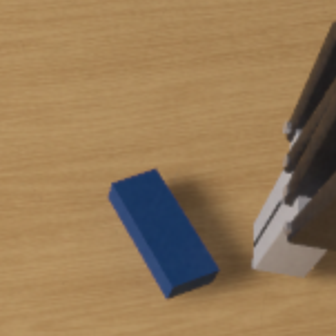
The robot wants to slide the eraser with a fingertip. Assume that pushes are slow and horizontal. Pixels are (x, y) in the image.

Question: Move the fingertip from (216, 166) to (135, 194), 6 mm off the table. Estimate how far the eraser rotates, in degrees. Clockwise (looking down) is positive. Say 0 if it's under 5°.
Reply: -42
